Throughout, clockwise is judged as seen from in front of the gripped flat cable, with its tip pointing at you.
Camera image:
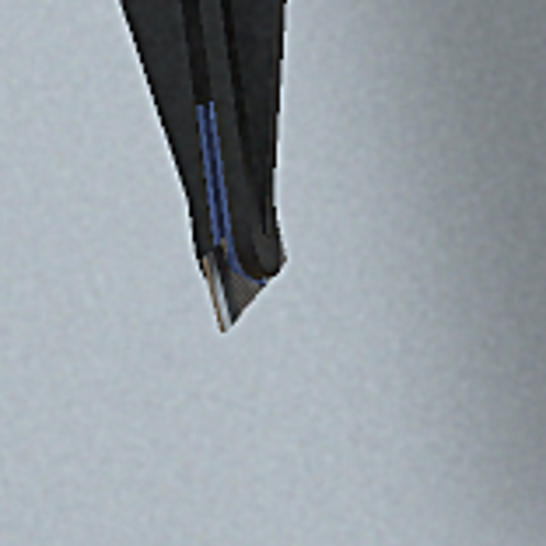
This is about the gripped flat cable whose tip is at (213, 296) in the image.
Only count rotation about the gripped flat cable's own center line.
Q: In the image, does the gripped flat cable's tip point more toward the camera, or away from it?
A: toward
